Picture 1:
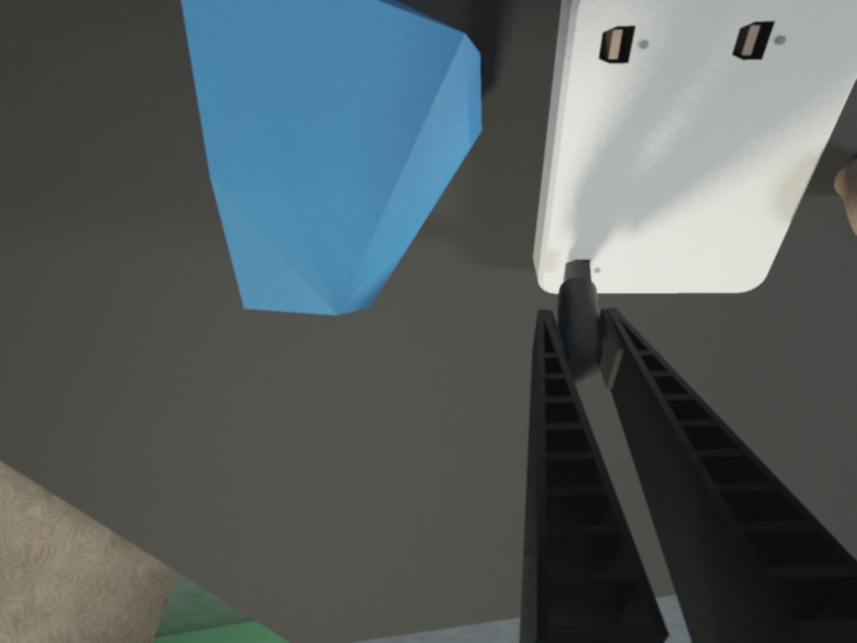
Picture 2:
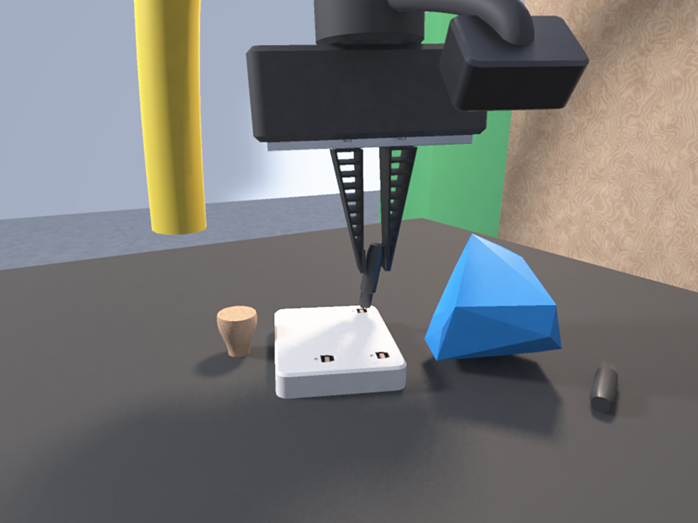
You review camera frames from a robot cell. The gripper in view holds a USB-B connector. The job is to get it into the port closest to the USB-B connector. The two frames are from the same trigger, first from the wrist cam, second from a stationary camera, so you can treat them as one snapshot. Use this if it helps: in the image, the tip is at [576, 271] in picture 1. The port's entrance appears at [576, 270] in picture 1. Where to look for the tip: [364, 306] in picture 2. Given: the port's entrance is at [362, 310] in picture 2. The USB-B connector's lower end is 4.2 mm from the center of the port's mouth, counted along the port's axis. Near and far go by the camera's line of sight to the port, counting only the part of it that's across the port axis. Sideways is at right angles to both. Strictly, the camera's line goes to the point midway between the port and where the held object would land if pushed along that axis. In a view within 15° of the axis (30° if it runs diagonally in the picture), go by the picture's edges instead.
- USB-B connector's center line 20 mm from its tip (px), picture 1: [577, 309]
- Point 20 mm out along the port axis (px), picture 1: [589, 308]
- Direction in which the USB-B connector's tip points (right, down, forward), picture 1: [0.20, -0.61, 0.76]
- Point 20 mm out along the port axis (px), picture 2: [362, 284]
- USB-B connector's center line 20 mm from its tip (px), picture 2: [369, 280]
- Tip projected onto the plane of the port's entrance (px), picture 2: [364, 311]
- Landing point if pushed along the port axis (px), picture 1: [573, 264]

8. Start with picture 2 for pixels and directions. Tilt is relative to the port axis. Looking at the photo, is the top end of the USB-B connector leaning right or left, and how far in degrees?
Right, 9°

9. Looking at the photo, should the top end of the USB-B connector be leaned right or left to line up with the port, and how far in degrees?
Left, 9°

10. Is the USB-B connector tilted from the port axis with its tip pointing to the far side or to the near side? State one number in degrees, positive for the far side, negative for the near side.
-1

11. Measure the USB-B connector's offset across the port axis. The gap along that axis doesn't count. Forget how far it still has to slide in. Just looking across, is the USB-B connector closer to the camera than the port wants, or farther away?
closer

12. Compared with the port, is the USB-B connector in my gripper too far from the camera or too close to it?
It's too close to the camera.

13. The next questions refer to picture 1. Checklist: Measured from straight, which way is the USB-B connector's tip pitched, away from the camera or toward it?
The tip is pitched 4° away from the camera.

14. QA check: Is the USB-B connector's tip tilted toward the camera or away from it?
The tip is tilted 4° away from the camera.

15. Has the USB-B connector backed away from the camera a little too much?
No

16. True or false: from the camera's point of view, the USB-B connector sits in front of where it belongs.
True
